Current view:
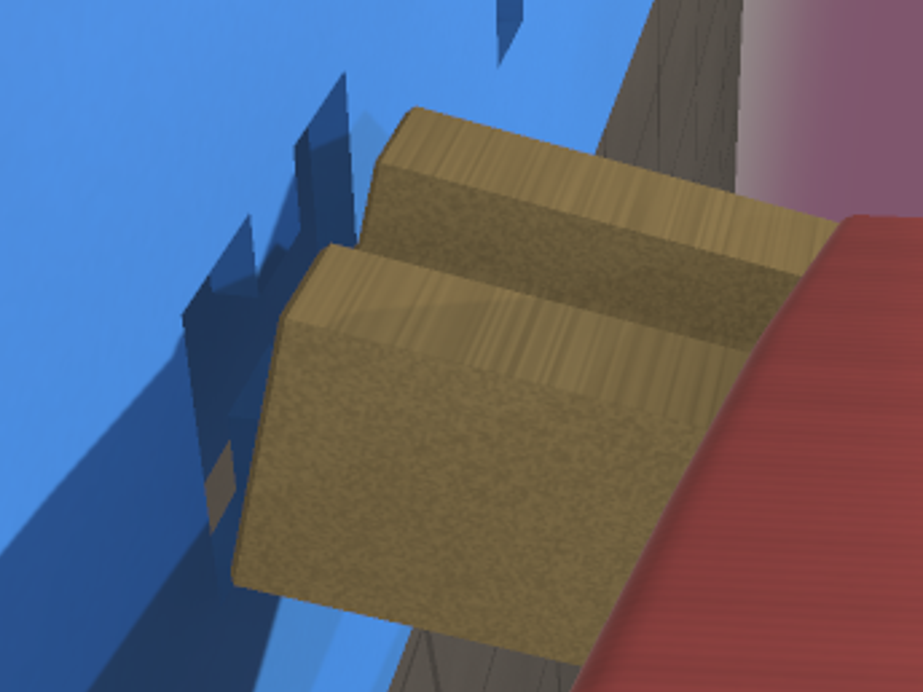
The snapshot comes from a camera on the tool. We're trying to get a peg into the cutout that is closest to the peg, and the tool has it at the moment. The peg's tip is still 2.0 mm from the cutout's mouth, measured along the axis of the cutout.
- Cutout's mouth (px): (286, 324)
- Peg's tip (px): (322, 330)
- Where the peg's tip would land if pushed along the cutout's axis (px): (287, 326)

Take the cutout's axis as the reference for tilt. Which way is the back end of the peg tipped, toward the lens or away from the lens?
Away from the lens

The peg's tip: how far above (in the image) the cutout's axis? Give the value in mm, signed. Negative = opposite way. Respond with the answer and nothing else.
0

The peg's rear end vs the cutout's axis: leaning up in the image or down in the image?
Down

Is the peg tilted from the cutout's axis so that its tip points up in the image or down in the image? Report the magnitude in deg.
Up, 8.1°

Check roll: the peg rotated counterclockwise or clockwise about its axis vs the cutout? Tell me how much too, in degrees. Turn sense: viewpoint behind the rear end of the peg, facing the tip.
Clockwise, 2.7°

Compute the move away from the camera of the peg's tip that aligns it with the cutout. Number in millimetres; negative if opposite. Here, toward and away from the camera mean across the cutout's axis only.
0
